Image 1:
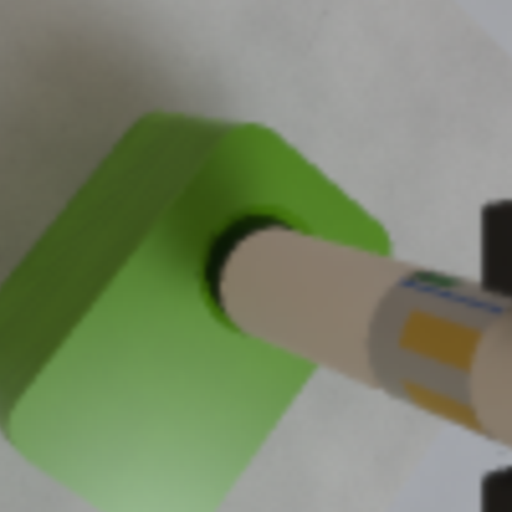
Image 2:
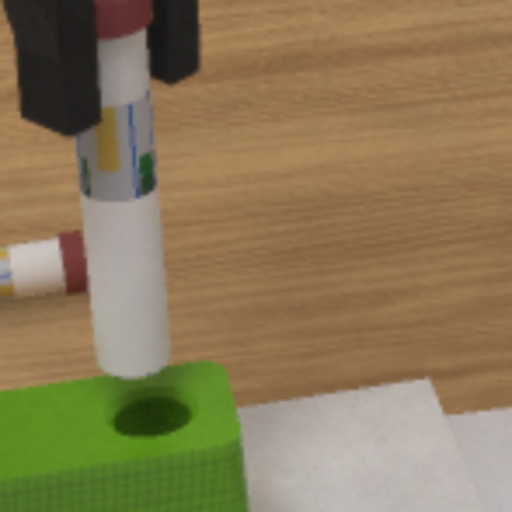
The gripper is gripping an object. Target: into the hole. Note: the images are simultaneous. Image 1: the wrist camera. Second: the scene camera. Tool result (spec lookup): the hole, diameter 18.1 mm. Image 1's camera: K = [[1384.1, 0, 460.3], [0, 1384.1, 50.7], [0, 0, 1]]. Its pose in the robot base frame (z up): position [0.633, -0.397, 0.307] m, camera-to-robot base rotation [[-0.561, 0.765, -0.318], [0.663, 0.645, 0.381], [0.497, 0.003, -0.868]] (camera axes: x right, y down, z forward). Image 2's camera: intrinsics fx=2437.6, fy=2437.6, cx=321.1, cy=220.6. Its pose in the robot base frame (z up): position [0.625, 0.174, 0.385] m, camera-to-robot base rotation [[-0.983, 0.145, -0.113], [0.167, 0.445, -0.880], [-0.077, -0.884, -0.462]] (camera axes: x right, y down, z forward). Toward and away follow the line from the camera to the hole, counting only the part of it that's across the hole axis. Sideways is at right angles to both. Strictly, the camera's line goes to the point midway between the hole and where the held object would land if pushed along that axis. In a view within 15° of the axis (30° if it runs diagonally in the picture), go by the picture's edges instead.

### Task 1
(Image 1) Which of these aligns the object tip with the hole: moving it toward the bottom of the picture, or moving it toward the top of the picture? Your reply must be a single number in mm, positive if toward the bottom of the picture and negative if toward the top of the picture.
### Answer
-1.4

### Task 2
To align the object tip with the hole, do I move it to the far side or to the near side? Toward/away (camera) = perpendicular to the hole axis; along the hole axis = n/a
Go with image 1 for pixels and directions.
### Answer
far side

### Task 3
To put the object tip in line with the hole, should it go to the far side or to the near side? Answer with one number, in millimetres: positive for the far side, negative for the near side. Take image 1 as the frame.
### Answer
3.4

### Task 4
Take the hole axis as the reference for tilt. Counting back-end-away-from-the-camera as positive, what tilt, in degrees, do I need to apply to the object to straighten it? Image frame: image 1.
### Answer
-4 degrees

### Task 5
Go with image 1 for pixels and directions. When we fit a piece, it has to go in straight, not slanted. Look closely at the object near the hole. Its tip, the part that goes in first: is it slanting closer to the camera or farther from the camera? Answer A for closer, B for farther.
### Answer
A

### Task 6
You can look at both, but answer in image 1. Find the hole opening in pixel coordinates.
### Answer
[261, 269]

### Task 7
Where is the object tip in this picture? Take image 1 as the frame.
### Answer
[268, 281]

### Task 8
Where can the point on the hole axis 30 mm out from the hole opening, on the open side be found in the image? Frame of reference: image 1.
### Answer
[336, 298]

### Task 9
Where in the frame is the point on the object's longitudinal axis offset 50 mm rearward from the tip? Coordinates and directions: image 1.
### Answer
[438, 341]

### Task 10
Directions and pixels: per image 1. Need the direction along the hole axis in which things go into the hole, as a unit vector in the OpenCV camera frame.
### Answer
[-0.50, 0.00, 0.87]

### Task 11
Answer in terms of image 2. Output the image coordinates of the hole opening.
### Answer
[151, 411]

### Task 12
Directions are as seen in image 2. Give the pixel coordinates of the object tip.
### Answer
[134, 360]

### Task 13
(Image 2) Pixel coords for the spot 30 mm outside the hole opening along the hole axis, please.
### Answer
[136, 298]

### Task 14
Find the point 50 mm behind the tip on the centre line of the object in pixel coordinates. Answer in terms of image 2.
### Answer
[117, 169]

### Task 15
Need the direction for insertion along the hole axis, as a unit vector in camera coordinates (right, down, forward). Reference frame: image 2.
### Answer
[0.08, 0.88, 0.46]

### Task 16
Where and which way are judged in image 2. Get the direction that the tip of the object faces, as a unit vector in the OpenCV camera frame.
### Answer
[0.03, 0.86, 0.51]

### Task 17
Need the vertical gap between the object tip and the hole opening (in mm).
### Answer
12.5 mm

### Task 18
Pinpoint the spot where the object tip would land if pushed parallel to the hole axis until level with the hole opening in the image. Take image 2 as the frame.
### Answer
[140, 406]

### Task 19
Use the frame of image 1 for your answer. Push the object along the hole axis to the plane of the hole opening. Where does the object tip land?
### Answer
[240, 270]

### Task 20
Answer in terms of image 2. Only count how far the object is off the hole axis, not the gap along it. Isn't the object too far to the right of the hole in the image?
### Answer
No

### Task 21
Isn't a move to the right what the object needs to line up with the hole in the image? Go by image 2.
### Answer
Yes
